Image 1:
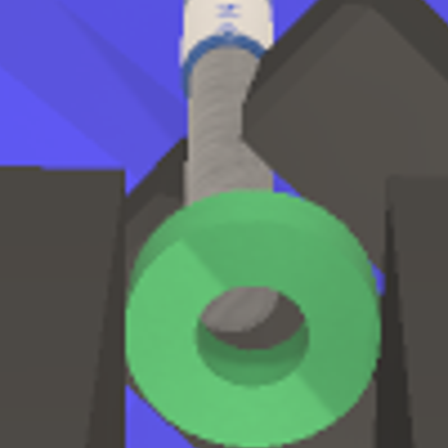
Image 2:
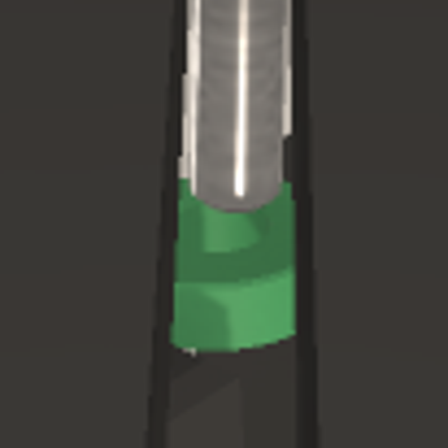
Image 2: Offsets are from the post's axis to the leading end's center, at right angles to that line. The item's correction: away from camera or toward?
Away from the camera.
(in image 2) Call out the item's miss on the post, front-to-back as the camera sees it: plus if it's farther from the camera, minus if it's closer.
-0.9 mm
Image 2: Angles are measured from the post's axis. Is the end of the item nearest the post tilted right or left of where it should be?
left
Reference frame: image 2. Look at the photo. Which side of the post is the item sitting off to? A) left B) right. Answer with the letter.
A
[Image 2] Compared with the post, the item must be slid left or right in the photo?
Right
